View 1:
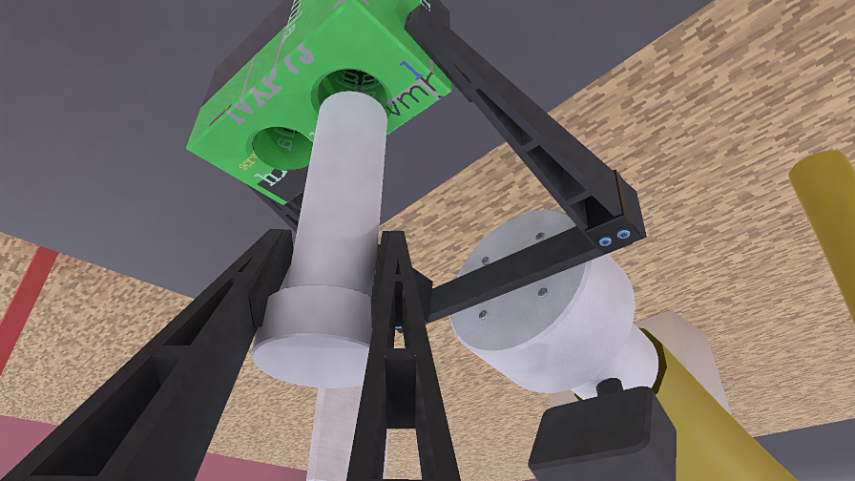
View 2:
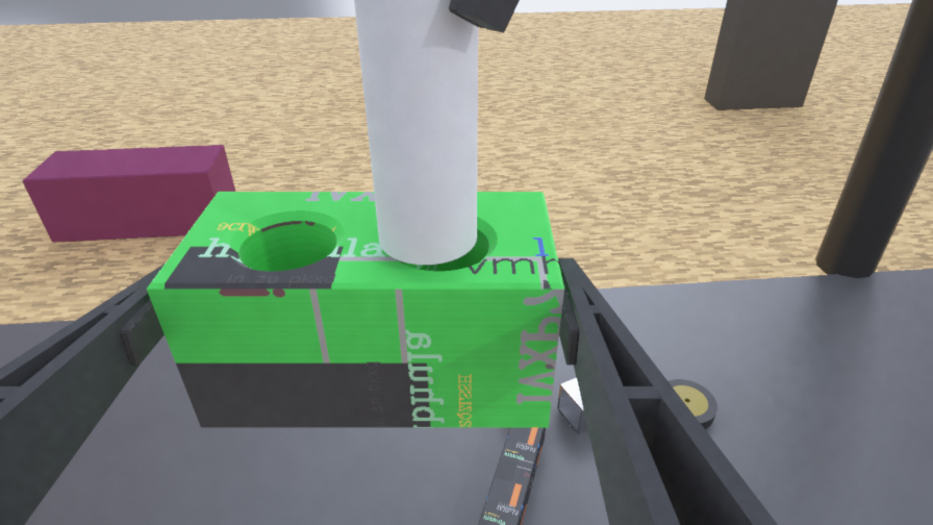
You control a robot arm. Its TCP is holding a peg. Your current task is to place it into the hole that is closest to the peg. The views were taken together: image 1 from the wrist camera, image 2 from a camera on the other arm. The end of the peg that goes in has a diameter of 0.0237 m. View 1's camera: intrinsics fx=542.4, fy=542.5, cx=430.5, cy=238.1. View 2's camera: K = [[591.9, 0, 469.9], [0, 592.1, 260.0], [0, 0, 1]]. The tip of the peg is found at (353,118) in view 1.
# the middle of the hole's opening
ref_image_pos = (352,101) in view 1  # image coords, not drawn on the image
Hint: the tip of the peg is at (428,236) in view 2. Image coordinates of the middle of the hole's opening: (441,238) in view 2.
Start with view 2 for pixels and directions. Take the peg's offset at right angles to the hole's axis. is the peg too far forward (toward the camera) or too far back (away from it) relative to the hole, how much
too far forward, 3.5 mm

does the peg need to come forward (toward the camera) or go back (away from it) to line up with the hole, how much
back, 3.5 mm
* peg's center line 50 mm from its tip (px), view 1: (338,234)
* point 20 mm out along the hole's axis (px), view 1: (346,143)
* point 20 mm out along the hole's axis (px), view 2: (439,165)
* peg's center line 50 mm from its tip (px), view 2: (417,20)
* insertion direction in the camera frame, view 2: [0.00, 0.82, 0.57]
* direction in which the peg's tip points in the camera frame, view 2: [0.00, 0.82, 0.57]
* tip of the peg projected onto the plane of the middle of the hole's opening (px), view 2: (428,246)
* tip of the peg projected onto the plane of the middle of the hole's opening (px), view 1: (354,112)
